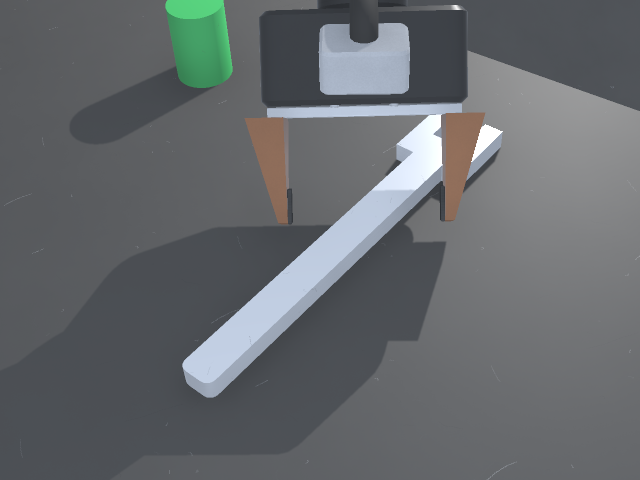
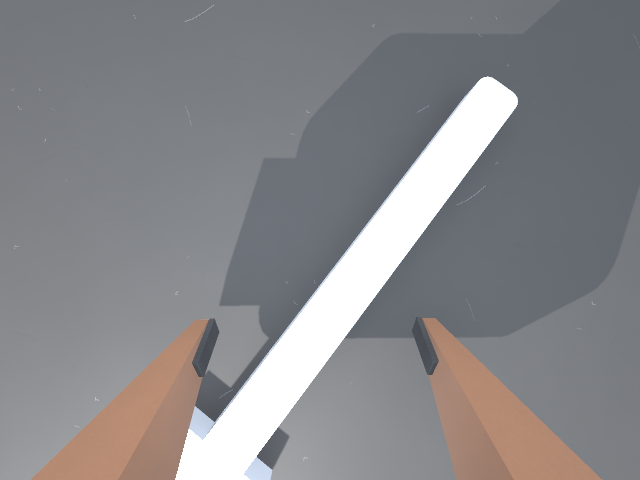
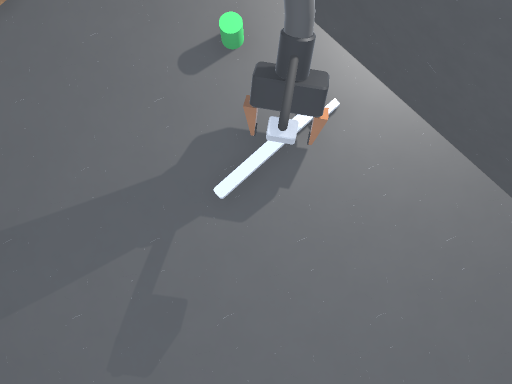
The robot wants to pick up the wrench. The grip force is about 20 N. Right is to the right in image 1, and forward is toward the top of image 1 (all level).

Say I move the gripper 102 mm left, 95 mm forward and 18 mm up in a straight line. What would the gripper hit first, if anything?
The wrench
